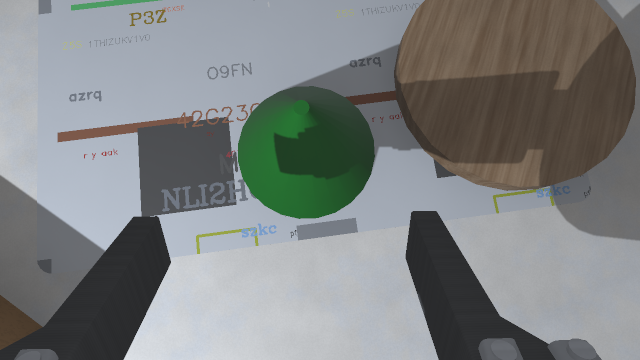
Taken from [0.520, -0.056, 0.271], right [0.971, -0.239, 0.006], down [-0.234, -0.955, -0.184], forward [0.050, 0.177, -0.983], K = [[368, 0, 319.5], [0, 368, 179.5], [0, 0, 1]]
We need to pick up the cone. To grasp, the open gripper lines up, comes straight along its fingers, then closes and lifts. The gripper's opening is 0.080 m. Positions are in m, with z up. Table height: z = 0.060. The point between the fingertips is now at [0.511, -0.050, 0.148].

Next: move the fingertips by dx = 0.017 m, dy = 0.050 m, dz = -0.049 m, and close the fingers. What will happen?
It slips out of the fingers as they lift.
